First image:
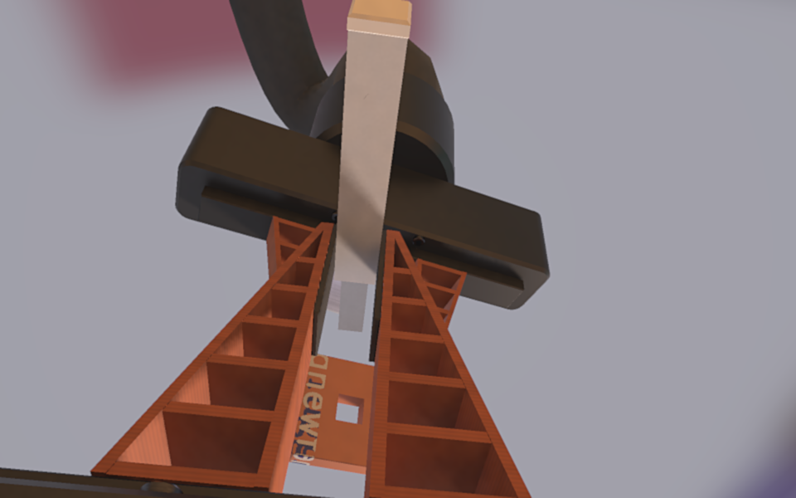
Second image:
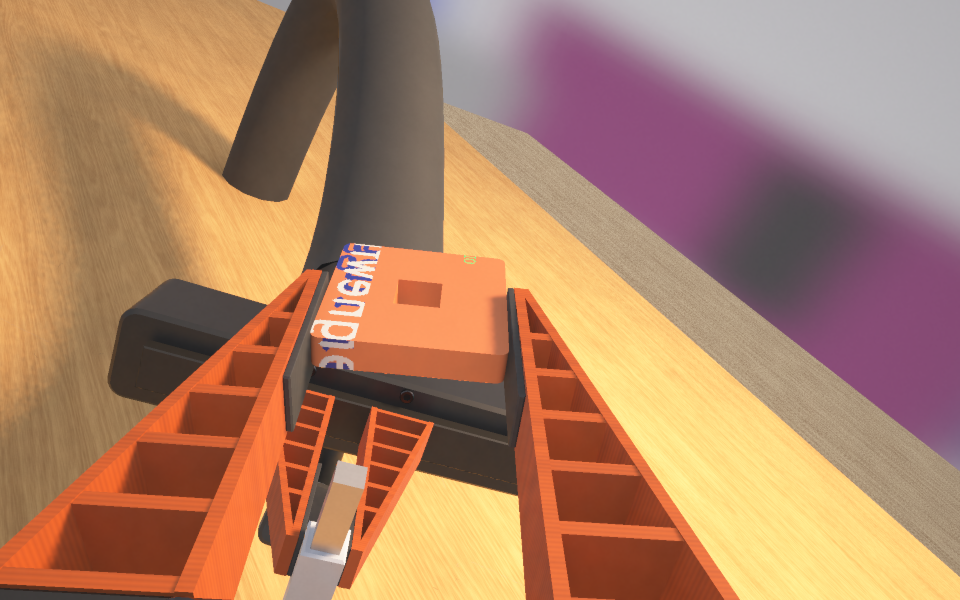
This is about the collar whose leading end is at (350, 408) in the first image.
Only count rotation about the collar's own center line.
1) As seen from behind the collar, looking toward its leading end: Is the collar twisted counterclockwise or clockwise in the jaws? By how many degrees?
1° clockwise

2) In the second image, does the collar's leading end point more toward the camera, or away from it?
away
